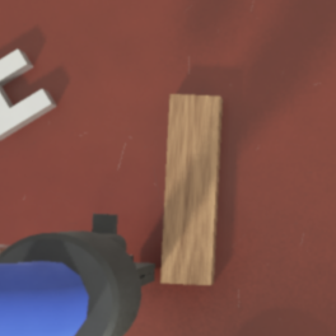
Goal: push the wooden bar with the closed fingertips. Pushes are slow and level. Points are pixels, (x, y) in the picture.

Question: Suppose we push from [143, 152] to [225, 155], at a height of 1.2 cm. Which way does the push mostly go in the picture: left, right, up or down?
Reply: right

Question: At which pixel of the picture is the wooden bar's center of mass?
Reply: [192, 189]

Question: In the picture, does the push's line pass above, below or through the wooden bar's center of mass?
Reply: Above it

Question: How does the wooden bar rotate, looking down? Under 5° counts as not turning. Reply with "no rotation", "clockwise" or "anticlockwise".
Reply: clockwise
